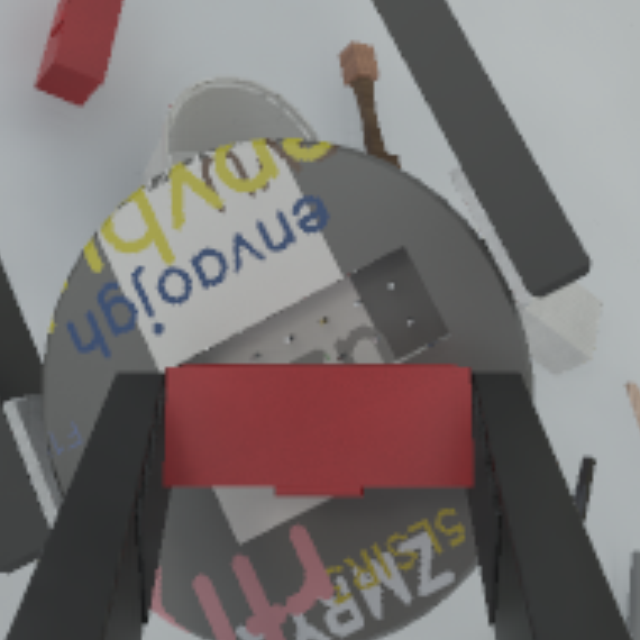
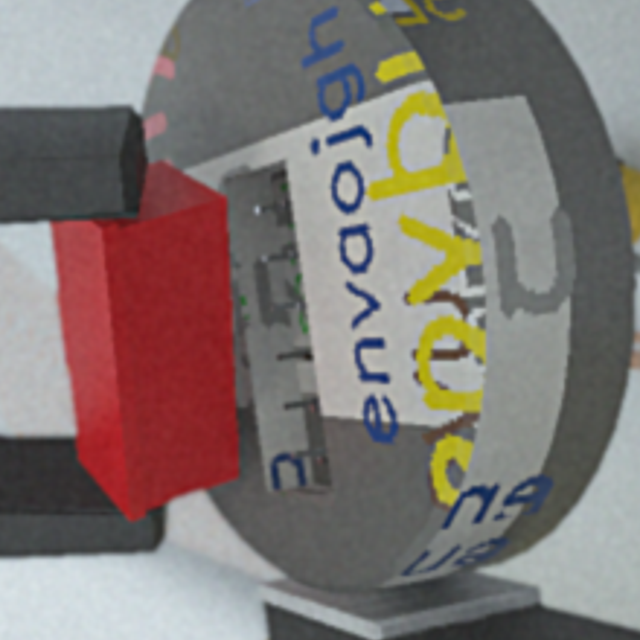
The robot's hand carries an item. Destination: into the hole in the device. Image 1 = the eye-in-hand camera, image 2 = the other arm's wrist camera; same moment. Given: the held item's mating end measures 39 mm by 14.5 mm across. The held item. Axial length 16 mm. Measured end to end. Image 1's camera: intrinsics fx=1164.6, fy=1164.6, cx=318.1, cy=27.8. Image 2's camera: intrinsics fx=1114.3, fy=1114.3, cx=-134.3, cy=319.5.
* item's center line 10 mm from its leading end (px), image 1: [318, 422]
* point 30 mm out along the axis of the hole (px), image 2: [33, 369]
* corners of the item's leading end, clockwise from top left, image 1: [185, 363], [451, 363], [454, 468], [182, 468]
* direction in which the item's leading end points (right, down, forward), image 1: [0.00, 0.23, 0.97]
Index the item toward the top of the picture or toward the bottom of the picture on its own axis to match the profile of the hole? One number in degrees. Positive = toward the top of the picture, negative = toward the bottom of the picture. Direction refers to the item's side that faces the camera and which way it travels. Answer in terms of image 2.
27
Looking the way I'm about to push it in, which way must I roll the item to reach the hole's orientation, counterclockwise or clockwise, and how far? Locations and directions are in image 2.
Counterclockwise, 27°.
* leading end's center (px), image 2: [203, 321]
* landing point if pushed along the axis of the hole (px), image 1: [323, 410]
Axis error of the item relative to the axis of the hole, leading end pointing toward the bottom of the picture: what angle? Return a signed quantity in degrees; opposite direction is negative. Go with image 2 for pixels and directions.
-9
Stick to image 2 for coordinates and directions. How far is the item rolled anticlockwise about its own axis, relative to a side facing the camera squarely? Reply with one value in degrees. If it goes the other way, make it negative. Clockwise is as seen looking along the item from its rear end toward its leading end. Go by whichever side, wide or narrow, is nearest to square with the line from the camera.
-33
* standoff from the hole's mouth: 5 mm
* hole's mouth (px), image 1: [311, 350]
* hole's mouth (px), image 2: [276, 334]
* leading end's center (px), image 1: [318, 415]
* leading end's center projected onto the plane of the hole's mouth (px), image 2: [238, 316]
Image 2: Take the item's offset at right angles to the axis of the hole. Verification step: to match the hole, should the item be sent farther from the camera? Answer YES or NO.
NO
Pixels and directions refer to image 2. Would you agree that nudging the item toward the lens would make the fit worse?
No
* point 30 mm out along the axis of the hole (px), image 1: [276, 377]
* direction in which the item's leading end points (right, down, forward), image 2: [0.95, -0.29, 0.15]
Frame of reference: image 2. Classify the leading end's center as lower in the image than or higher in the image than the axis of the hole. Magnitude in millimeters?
3 mm higher
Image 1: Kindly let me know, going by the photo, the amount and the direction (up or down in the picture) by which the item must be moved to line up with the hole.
Up, 9 mm
